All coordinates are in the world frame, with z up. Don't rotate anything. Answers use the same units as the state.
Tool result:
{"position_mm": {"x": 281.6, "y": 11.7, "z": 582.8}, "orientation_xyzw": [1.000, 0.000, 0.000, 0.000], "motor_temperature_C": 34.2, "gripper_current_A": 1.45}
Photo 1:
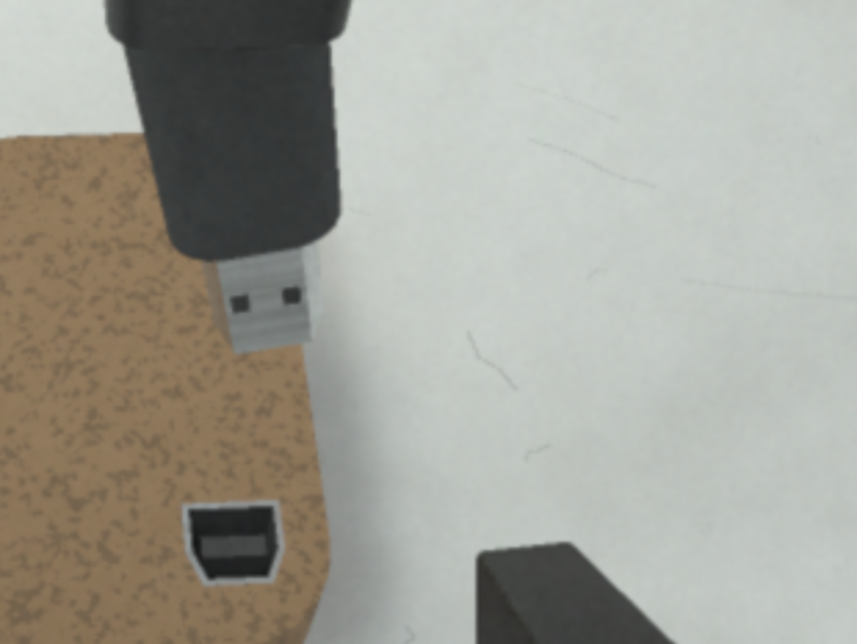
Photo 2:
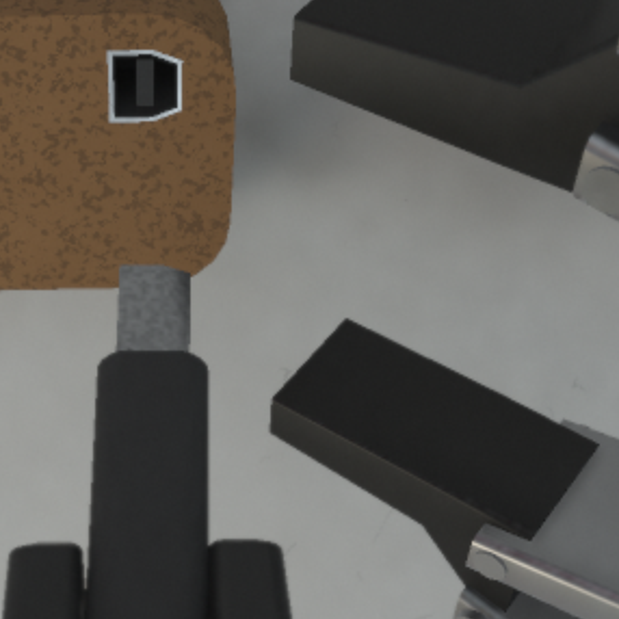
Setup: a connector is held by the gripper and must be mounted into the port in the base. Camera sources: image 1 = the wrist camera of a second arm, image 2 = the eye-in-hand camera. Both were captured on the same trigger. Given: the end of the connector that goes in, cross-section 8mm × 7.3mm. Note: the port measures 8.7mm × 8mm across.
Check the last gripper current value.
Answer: 1.45 A
